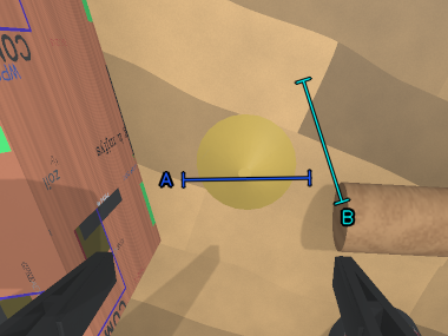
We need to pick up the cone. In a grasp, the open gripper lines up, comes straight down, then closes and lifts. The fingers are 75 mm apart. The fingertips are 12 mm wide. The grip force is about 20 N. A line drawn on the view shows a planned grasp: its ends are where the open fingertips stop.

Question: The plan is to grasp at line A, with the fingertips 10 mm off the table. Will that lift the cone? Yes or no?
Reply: No
